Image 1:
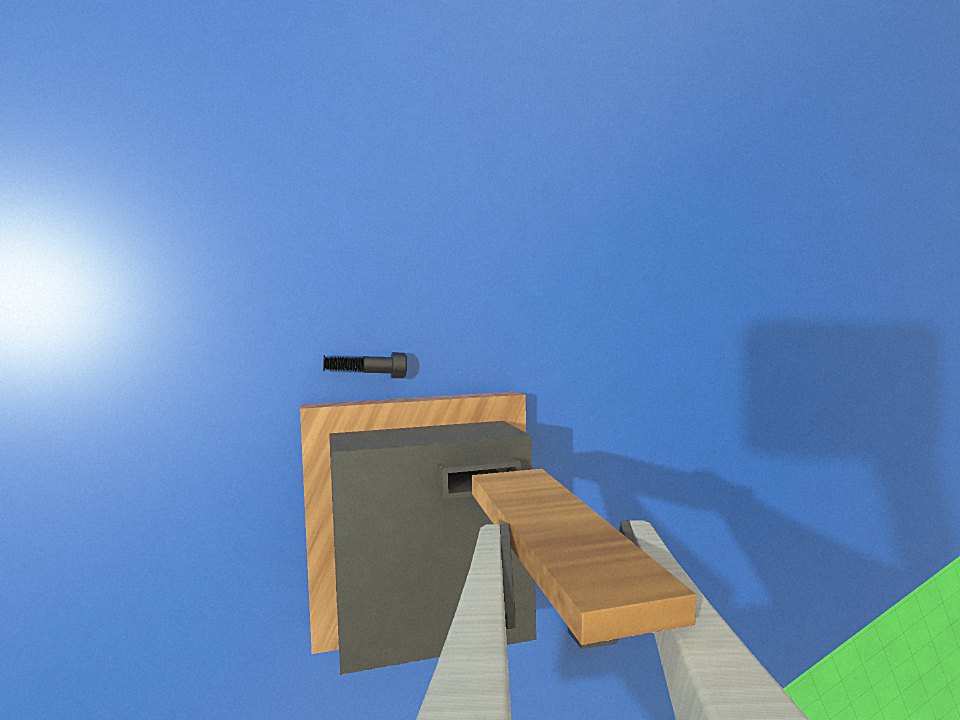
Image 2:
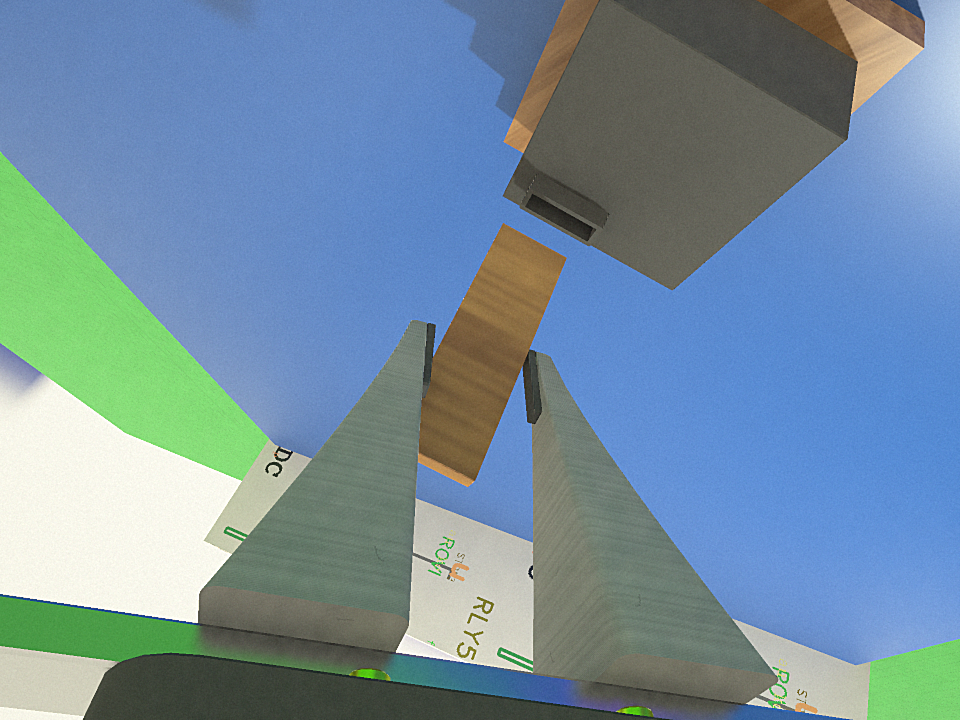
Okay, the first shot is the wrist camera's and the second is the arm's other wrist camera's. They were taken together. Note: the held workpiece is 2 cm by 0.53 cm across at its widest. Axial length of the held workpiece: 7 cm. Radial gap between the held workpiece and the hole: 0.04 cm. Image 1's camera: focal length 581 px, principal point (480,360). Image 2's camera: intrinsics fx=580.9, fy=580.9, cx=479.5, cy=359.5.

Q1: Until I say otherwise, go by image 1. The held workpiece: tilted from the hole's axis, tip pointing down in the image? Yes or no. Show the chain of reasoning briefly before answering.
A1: Tip at (507,481)
50 mm back along its center line: (586,562)
If it were straight, that would be at (587,547)
The difference has a component of 15.9 px down in the image
At about 5.17 px/mm, that's 15.9 / 5.17 = 3.1 mm
Its back end leans asin(3.1 / 50) = 4° that way, so its tip points up in the image
So: No
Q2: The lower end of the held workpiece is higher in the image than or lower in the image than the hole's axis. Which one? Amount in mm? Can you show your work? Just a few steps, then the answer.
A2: Tip at (507,481), hole at (482,479)
Gap along the axis ≈ 11.9 mm
Pushed straight in, it lands at (494,470)
Its miss has a component of 8.3 px up in the image
Scale that way ≈ 3.39 px/mm
Offset = 8.3 / 3.39 = 2.4 mm
So: Higher, 2.4 mm
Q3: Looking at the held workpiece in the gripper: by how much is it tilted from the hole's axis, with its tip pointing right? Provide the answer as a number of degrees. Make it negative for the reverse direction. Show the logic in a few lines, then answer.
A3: Tip at (507,481)
50 mm back along its center line: (586,562)
If it were straight, that would be at (587,547)
The difference has a component of 1.2 px left
At about 4.86 px/mm, that's 1.2 / 4.86 = 0.2 mm
Its back end leans asin(0.2 / 50) = 0° that way
So: 0
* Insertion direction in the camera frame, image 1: [-0.26, -0.05, 0.96]
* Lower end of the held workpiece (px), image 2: (531,245)
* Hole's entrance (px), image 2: (560,218)
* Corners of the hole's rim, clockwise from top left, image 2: (532,193), (596,229), (587,241), (524,206)
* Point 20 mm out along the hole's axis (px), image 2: (536,268)
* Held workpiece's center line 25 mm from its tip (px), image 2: (501,311)
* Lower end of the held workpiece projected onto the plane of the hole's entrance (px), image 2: (545,216)
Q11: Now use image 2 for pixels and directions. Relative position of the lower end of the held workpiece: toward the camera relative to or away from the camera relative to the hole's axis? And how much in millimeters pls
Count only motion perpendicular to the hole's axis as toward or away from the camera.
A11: Away, 2.0 mm
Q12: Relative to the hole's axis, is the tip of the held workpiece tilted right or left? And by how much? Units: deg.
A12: Left, 1°
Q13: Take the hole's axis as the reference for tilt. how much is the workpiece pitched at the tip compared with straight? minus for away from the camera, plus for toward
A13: -3°
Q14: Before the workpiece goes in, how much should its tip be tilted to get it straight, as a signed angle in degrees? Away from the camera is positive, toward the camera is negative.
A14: -3°
